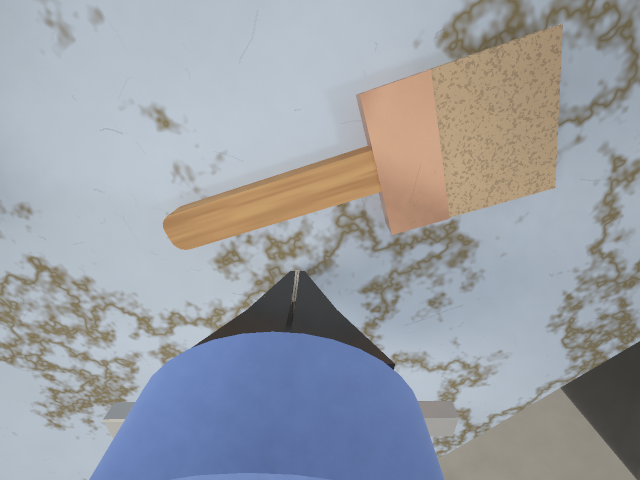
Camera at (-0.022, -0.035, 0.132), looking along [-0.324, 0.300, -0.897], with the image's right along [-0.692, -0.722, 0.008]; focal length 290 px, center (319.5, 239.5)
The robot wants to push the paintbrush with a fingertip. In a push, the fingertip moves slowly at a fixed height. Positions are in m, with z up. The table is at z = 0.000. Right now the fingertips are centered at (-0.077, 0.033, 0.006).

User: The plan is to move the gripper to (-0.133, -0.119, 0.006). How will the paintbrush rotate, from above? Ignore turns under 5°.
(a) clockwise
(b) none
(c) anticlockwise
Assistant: b

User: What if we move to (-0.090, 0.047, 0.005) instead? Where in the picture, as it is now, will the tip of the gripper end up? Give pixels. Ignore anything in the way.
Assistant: (295, 311)
